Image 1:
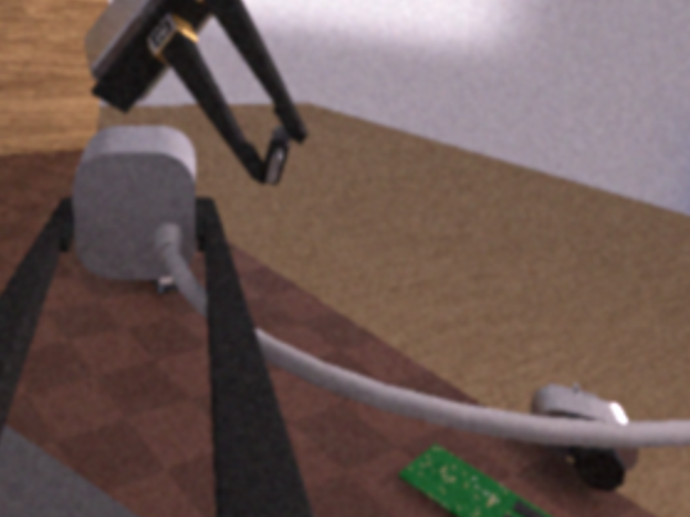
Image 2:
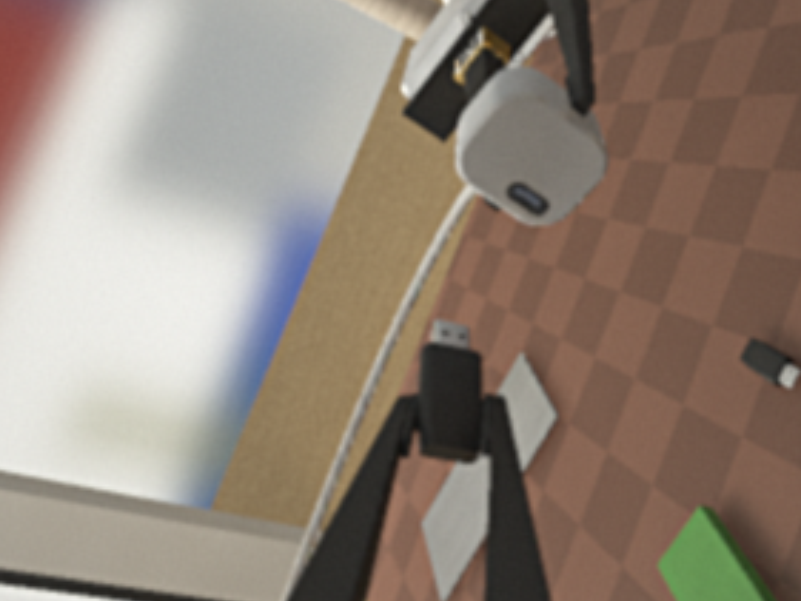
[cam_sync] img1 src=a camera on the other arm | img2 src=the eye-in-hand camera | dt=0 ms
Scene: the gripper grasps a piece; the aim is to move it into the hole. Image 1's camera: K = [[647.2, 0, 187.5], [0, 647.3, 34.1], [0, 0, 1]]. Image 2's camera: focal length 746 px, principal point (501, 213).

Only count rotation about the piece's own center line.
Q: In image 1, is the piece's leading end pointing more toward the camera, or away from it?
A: toward

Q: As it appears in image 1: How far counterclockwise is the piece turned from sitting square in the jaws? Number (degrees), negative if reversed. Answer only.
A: 24
